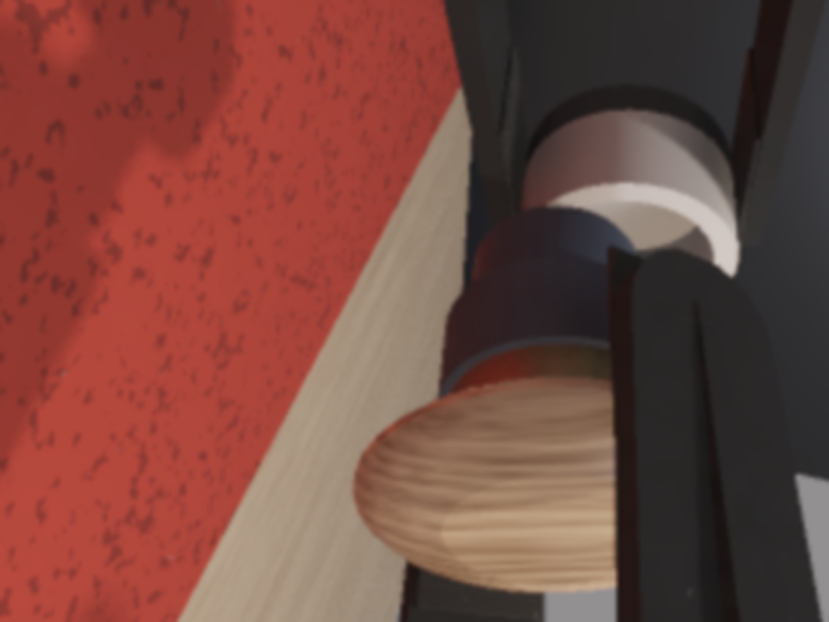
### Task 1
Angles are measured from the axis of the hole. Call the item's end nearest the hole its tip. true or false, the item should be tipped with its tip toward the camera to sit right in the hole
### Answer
true
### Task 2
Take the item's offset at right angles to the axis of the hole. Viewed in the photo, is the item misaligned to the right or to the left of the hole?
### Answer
Left
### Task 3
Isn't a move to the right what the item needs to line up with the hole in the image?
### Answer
Yes
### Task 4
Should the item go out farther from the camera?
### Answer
Yes
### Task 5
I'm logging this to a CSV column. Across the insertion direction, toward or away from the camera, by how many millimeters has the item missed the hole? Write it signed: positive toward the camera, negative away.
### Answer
6
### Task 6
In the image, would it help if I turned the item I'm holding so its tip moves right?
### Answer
Yes
